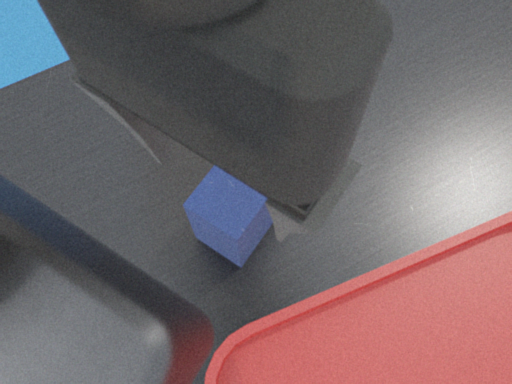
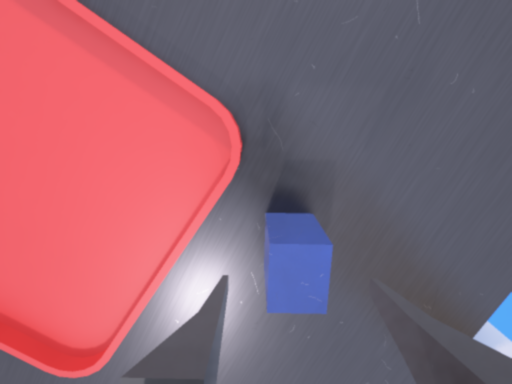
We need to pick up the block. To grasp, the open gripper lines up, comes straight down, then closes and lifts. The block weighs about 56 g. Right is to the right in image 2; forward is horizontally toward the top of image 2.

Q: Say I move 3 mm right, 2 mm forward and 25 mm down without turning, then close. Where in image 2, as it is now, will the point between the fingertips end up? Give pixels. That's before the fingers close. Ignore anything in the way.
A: (298, 253)

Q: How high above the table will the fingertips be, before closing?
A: 48 mm

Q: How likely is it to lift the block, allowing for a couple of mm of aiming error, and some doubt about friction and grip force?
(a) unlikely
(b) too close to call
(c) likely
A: b

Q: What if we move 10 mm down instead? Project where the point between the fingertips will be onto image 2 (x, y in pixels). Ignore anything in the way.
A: (296, 271)

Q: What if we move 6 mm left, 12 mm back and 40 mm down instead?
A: (277, 264)
